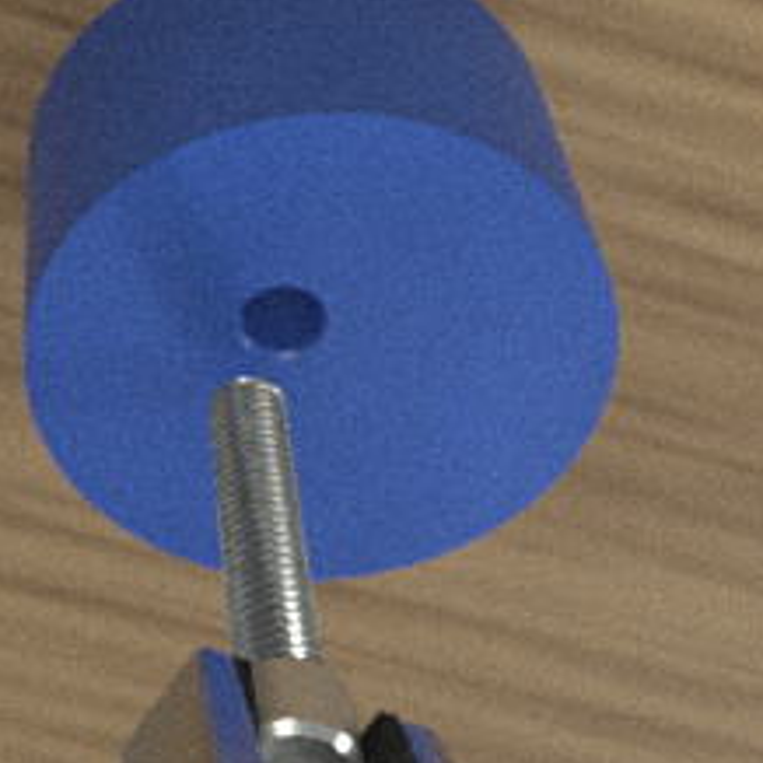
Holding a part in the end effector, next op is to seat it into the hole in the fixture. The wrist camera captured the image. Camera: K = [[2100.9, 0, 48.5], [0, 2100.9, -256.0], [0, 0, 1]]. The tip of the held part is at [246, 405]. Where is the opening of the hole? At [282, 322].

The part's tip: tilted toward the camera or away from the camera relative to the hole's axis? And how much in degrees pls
away, 1 deg
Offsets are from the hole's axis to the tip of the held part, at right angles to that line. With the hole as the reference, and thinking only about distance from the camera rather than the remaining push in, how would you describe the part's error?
Further from the camera than the target
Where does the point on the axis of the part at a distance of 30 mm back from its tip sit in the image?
[285, 734]
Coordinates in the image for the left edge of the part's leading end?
[209, 409]
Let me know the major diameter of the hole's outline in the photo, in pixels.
83 px
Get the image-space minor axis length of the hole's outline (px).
65 px
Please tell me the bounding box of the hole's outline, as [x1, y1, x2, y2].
[241, 289, 323, 355]
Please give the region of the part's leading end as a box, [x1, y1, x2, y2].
[209, 376, 284, 434]
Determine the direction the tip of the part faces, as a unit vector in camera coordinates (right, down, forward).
[0.00, -0.41, 0.91]
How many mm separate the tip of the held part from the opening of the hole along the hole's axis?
2.9 mm
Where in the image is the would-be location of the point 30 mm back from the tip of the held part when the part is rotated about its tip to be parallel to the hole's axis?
[285, 739]
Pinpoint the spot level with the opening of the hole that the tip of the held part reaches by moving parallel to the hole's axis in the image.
[243, 379]
